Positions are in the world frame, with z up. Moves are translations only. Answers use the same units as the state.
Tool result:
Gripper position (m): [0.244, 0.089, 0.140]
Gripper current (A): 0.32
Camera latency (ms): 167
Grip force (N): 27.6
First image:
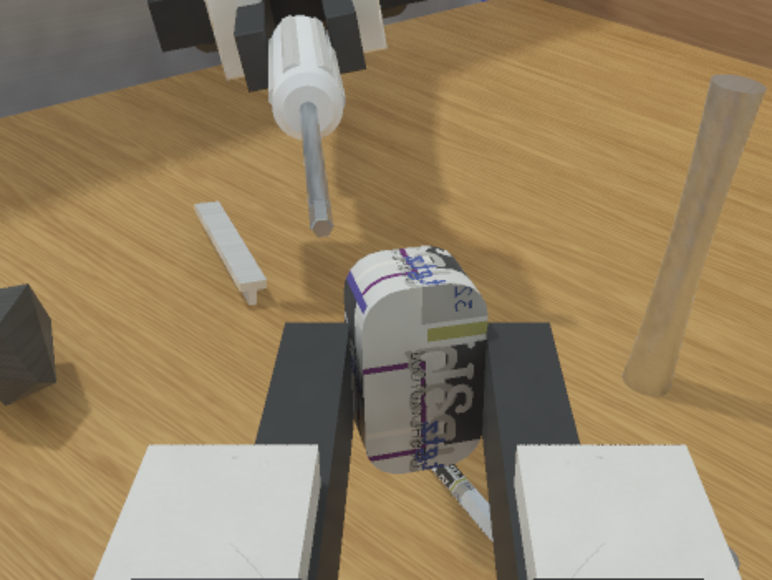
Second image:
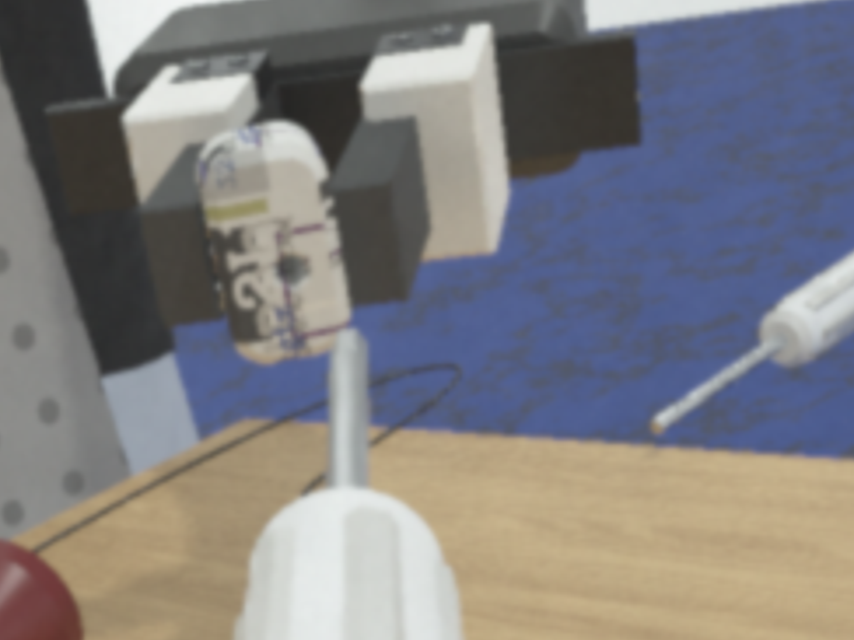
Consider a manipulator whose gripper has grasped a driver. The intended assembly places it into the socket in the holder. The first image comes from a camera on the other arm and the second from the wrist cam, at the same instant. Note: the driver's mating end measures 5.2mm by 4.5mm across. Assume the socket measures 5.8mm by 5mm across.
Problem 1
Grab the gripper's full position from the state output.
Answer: [0.244, 0.089, 0.140]
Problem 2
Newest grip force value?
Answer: 27.6 N
